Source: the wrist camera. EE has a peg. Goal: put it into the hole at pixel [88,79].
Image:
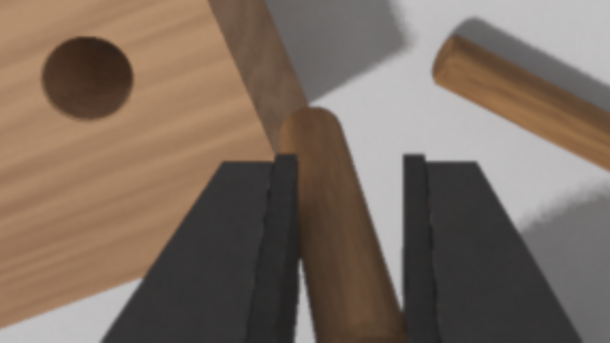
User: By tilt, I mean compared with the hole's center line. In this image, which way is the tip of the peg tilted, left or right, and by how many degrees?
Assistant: Left, 6 degrees
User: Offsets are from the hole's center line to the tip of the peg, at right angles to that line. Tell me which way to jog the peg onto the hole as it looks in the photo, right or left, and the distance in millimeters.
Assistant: Left, 18 millimeters
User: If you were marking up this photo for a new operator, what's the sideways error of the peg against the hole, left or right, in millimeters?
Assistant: Right, 18 mm
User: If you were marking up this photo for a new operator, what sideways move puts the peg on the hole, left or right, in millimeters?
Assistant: Left, 18 mm
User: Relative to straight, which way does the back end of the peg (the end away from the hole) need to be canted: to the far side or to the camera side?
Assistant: Far side
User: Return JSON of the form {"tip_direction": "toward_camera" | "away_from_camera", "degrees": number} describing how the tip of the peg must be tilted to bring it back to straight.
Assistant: {"tip_direction": "toward_camera", "degrees": 8}
